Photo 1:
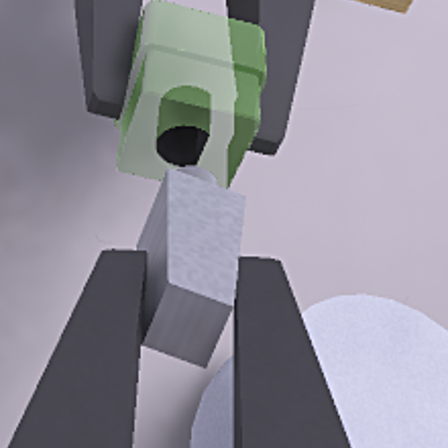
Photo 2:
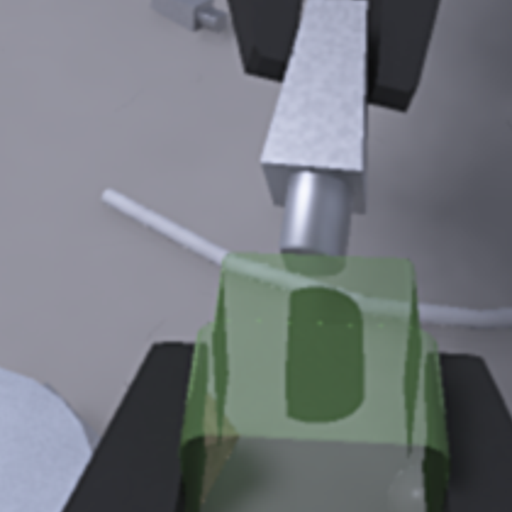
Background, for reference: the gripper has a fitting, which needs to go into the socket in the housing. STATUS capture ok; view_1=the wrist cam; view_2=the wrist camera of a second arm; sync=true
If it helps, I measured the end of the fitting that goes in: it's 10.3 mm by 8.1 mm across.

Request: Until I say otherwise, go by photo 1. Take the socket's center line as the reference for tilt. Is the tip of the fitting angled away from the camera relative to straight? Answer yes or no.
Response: yes
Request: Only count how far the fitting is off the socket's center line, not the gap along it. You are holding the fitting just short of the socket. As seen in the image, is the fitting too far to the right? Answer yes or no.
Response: Yes
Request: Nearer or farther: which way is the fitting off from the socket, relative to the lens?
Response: Farther
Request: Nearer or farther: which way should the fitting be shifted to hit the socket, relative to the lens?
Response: Nearer
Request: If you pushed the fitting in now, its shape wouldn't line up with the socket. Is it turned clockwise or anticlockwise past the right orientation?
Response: It's turned clockwise past it.
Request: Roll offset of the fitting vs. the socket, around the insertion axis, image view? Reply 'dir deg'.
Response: cw 4
